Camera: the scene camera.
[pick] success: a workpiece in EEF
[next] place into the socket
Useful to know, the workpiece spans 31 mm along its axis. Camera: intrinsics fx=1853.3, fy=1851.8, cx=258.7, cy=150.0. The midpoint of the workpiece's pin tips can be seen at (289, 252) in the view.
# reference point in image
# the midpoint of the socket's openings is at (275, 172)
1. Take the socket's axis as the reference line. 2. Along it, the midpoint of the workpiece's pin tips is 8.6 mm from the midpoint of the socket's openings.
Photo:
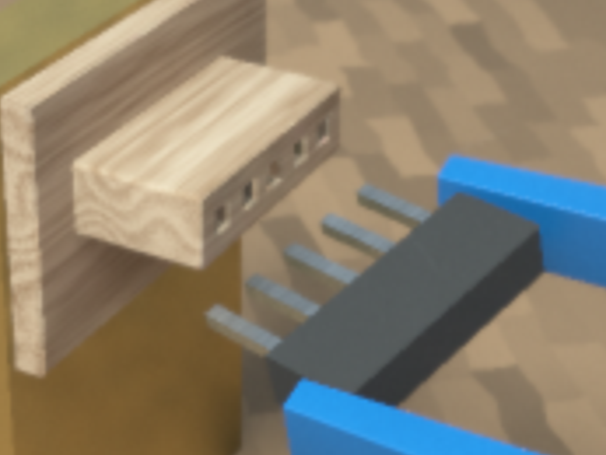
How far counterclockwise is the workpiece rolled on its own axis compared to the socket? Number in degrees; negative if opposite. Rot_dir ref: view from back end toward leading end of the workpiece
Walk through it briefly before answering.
Across its leading end, its midline runs from (206, 320) to (367, 189)
Matched to the socket, that would run from (203, 296) to (369, 213)
So it's rolled about 14° counterclockwise
So: 14
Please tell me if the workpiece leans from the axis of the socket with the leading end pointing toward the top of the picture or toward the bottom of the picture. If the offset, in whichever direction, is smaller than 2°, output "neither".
Up
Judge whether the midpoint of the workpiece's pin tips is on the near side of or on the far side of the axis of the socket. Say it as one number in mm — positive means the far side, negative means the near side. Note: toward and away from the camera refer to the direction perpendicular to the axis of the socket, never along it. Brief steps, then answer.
Leading end at (289, 252), socket at (275, 172)
Gap along the axis ≈ 8.6 mm
Pushed straight in, it lands at (238, 238)
Its miss has a component of 18.3 px to the near side
Scale that way ≈ 2.8 px/mm
Offset = 18.3 / 2.8 = 6.5 mm
So: -6.5
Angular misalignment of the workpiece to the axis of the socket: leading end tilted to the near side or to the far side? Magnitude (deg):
Far side, 14°
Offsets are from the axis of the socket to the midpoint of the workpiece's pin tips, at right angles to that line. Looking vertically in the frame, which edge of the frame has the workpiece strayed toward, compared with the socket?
The bottom edge
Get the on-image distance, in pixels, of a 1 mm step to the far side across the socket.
2.7
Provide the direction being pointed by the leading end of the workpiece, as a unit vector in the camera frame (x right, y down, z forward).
[-0.70, -0.32, 0.63]
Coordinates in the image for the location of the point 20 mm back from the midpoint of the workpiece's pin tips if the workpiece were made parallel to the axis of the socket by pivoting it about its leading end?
(414, 288)
